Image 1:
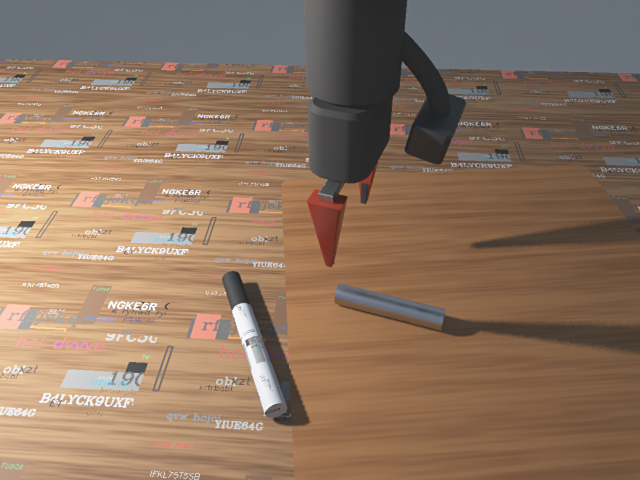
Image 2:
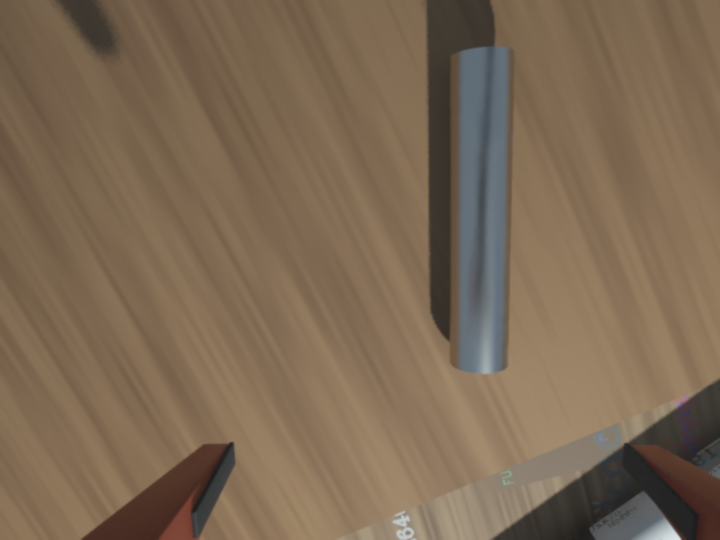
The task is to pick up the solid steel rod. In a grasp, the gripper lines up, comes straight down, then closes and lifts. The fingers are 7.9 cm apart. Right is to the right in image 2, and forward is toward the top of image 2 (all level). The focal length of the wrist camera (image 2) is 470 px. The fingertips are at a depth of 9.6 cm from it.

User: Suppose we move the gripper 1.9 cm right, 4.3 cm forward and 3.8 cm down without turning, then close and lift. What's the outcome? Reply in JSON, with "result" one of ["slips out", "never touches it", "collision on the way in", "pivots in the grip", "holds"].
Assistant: {"result": "never touches it"}
